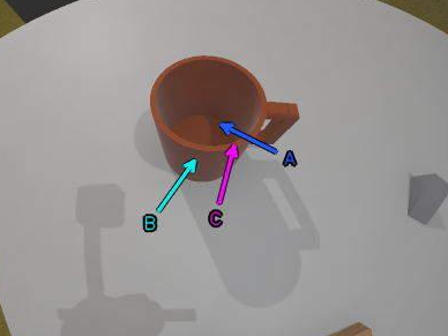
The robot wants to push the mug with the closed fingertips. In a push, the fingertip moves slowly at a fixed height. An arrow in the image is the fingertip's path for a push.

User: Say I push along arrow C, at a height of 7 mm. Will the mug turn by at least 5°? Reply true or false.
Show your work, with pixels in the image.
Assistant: The push goes from (219, 202) to (234, 146).
In the image, it goes mostly up.
The center of mass is at (212, 129). Projected to the push's height, it's at (208, 143).
The push's line passes right of the center of mass.
Pushing up, right of the center of mass, turns it counterclockwise.
Answer: true
